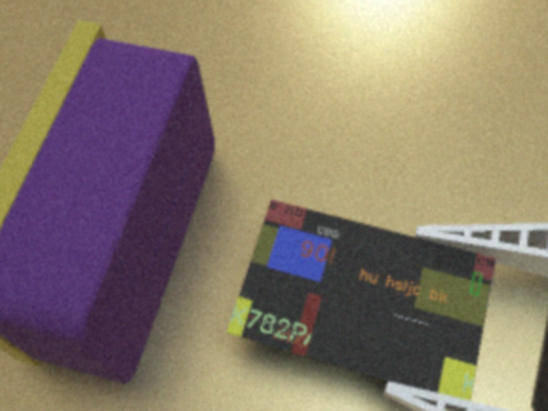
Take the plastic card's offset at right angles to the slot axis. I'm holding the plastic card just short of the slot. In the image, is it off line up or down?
down
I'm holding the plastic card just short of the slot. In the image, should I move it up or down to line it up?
up
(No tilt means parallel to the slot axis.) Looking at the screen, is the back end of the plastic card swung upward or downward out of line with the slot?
downward
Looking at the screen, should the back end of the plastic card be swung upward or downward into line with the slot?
upward
